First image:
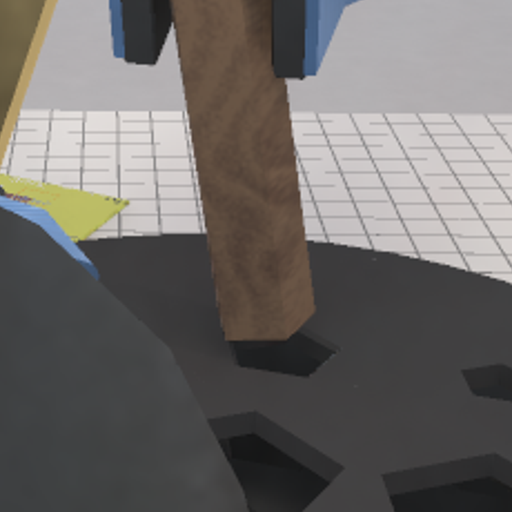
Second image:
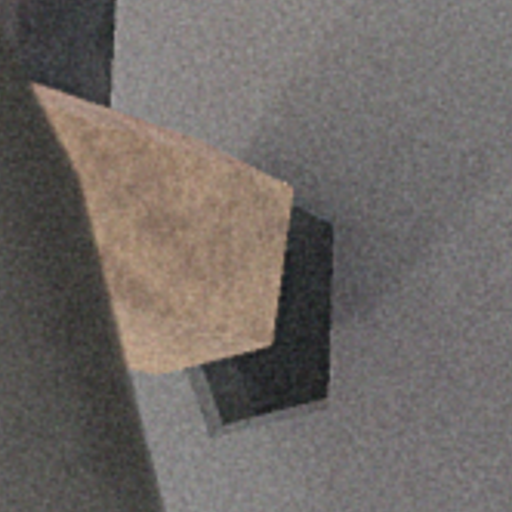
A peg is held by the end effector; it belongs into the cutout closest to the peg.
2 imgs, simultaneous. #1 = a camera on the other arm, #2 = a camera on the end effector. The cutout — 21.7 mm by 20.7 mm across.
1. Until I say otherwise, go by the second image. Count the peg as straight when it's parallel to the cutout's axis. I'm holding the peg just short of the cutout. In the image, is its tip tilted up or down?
Down
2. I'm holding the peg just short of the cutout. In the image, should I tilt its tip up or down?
Up
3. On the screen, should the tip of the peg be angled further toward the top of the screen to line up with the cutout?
Yes
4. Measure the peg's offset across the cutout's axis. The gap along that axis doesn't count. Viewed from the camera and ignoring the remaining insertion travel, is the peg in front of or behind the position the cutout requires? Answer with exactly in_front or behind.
in_front
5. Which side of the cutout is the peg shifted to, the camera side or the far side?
The camera side, 1.9 mm.
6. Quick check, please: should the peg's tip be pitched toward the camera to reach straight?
Yes
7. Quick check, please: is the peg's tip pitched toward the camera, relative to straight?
No
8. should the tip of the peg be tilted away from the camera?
no
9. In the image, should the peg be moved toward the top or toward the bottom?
Bottom
